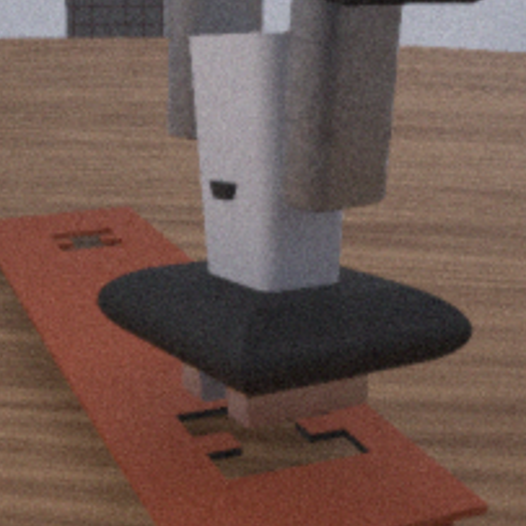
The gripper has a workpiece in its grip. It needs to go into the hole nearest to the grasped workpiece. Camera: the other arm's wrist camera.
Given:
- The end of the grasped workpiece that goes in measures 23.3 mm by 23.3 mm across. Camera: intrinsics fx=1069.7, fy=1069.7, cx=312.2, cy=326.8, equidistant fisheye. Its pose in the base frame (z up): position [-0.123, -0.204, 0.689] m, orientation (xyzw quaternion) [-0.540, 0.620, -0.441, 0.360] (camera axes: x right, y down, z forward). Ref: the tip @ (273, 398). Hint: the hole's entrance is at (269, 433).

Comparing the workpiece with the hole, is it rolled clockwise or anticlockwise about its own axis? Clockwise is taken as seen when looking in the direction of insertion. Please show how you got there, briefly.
Across its tip, its midline runs from (217, 409) to (326, 387)
Matched to the hole, that would run from (213, 407) to (330, 389)
So it's rolled about 7° anticlockwise
Final answer: Anticlockwise
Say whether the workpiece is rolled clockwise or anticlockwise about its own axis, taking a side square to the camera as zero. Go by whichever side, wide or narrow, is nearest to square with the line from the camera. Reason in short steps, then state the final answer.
Across its tip, its midline runs from (217, 409) to (326, 387)
Square to the camera, that would run from (209, 399) to (337, 397)
So it's rolled about 31° anticlockwise
Final answer: Anticlockwise
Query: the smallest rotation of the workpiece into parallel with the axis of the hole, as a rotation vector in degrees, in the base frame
[1, -6, 0]
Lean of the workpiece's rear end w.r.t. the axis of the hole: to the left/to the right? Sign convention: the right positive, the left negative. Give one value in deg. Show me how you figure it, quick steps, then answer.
Tip at (273, 398)
50 mm back along its center line: (270, 106)
If it were straight, that would be at (279, 109)
The difference has a component of 9.3 px to the left
At about 6.21 px/mm, that's 9.3 / 6.21 = 1.5 mm
Its rear end leans asin(1.5 / 50) = 2° that way, so its tip points to the right
Final answer: -2
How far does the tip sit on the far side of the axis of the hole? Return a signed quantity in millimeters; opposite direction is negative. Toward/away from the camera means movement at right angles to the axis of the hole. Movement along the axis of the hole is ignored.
-1.4
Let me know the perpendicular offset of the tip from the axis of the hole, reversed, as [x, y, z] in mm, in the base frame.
[1.5, 0.4, 0.0]
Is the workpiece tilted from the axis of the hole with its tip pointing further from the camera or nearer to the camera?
Nearer
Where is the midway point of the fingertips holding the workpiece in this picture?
(267, 160)
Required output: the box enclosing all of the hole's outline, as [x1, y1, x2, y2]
[181, 395, 363, 476]
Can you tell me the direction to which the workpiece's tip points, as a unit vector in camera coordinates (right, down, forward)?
[0.00, 0.97, 0.25]
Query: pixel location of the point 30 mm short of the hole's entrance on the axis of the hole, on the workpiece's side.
(272, 271)
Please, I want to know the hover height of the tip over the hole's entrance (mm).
7.4
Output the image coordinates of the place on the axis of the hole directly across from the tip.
(270, 395)
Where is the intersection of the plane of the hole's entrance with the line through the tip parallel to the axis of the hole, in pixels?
(272, 436)
